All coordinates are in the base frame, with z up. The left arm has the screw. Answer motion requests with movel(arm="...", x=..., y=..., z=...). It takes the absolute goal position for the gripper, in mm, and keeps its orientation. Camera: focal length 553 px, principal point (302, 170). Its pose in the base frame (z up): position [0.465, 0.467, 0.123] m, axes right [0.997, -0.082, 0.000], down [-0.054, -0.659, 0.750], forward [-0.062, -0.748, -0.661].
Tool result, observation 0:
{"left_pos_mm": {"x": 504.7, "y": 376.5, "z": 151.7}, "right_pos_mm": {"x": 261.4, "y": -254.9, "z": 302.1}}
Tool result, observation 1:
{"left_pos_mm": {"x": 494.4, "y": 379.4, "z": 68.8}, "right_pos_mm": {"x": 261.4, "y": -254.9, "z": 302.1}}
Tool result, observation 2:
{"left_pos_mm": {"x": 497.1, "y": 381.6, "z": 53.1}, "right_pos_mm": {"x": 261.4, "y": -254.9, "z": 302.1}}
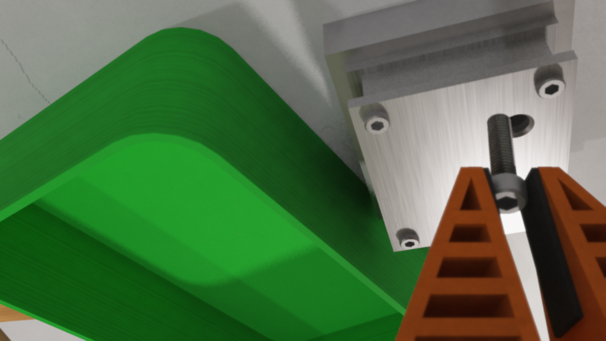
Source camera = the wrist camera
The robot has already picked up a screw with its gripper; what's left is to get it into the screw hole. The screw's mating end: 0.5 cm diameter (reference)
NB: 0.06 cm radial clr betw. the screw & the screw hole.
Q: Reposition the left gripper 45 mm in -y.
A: movel(arm="left", x=497.1, y=336.6, z=53.1)
